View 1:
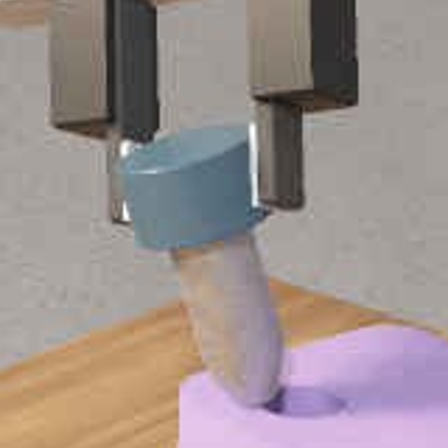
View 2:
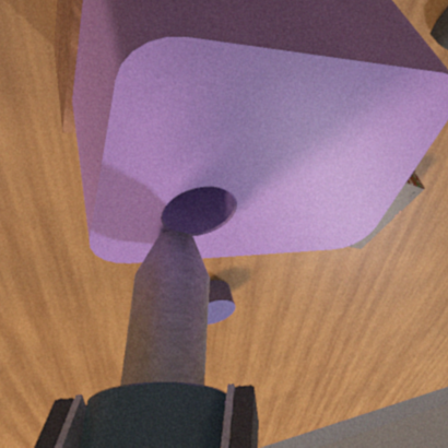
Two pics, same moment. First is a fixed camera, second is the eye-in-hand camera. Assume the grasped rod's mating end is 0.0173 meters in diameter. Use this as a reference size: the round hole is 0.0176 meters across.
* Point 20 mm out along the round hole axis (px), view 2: [219, 280]
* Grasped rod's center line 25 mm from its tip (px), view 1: [224, 285]
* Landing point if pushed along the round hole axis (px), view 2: [174, 235]
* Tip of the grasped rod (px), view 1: [257, 397]
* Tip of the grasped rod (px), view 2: [176, 240]
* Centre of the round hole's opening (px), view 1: [302, 400]

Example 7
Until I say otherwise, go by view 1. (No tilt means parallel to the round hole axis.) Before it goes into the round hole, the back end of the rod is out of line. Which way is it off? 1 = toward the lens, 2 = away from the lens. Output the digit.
2

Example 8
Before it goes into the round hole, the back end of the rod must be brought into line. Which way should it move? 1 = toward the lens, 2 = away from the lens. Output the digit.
1
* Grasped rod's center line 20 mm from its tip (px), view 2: [169, 317]
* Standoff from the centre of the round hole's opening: 1 mm

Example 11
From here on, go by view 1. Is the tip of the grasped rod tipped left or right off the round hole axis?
Right

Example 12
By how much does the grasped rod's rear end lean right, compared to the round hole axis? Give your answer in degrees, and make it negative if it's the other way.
-16.7

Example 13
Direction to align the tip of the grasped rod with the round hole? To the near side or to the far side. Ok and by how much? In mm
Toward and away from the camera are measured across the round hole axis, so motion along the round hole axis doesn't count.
2 mm to the far side
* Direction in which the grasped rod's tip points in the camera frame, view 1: [0.24, 0.92, 0.31]
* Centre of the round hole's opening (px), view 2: [199, 212]
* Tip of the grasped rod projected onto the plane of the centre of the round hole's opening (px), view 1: [257, 403]
